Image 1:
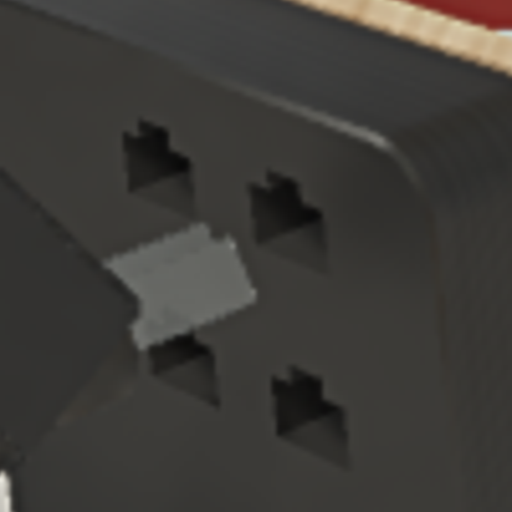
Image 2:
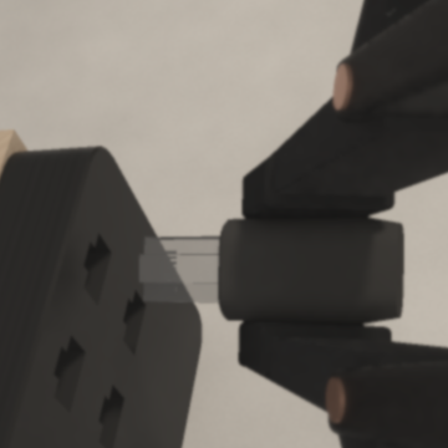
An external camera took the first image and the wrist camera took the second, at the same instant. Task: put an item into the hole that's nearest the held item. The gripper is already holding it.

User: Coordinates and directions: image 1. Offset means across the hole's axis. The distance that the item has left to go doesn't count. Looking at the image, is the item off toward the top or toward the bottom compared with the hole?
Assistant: It's off toward the bottom of the image.

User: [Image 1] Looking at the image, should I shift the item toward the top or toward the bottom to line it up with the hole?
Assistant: Shift it toward the top of the image.

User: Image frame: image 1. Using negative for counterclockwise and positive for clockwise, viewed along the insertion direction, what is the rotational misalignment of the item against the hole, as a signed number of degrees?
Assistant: -28.5°

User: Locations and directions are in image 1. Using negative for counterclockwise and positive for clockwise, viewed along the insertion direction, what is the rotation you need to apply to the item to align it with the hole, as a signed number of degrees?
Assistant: +28.5°

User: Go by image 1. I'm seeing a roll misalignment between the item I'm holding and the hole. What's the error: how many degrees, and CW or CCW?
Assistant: 28.5° CCW
